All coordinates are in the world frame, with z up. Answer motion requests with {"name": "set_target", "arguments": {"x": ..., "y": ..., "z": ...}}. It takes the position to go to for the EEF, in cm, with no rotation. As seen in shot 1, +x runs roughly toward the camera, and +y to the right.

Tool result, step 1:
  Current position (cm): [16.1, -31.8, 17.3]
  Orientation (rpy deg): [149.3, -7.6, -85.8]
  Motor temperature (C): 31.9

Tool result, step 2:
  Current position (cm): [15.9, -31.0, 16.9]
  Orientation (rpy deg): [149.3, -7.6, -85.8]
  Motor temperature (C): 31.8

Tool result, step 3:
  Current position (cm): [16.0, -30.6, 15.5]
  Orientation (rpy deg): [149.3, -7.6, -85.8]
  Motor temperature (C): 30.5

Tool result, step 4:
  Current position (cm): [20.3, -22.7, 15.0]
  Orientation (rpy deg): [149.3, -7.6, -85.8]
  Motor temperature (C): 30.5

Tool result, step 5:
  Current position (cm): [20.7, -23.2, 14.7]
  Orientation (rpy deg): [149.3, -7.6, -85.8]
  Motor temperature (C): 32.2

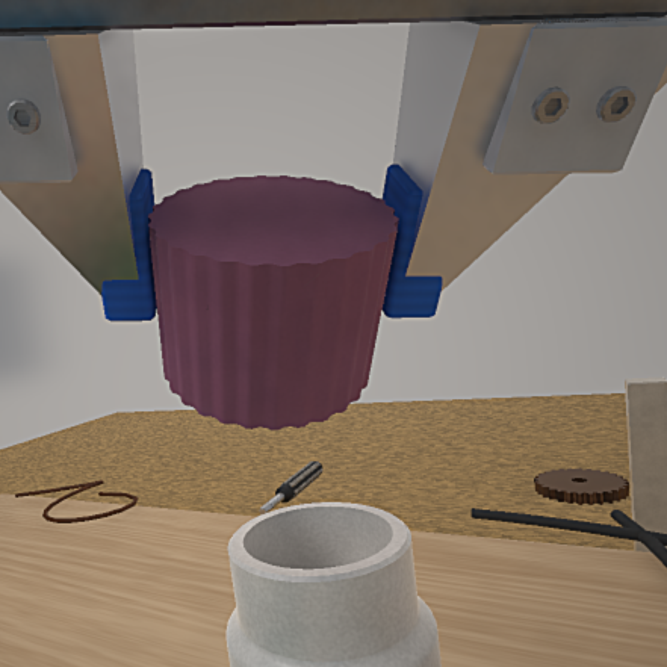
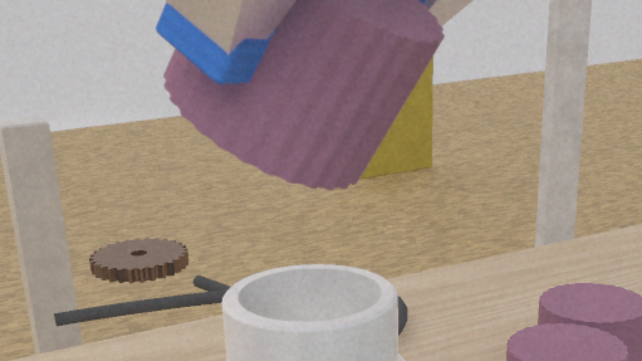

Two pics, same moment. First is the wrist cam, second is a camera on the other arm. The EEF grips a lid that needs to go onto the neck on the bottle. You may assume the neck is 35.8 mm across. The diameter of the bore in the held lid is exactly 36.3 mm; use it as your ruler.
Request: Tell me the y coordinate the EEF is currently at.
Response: -23.2 cm
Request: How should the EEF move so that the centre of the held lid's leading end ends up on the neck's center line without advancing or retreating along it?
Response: {"name": "set_target", "arguments": {"x": 21.1, "y": -22.6, "z": 14.7}}
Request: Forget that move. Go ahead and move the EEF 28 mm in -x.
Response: {"name": "set_target", "arguments": {"x": 17.9, "y": -23.2, "z": 14.7}}
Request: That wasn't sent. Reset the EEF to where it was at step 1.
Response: {"name": "set_target", "arguments": {"x": 16.1, "y": -31.8, "z": 17.3}}
